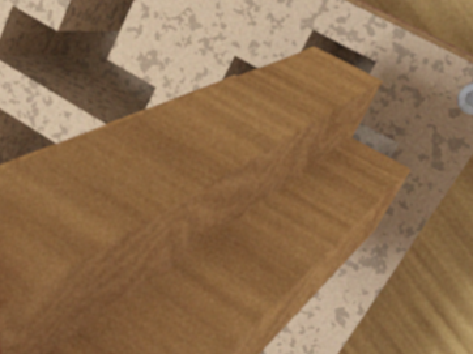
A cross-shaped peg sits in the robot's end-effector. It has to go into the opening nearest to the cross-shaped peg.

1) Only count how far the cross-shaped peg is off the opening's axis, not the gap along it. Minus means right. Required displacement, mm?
4.2 mm

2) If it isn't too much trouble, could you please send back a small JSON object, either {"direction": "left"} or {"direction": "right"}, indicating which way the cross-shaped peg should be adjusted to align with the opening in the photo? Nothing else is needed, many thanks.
{"direction": "left"}

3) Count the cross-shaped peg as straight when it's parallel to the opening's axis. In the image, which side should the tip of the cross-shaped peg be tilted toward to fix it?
Left

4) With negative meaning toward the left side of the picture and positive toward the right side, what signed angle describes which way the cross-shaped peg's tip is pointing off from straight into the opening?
+8°

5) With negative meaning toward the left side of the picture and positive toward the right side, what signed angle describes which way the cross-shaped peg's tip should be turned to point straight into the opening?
-8°

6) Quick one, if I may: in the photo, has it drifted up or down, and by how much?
Down, 3.1 mm

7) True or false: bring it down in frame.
False

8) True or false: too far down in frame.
True

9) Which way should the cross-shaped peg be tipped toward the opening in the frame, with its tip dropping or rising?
dropping

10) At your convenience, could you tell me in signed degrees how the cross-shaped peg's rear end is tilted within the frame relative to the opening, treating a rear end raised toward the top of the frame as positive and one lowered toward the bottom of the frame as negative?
-7°

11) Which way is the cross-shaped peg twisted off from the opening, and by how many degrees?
Counterclockwise, 2°

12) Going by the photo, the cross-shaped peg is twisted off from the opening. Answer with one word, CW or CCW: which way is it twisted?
CCW
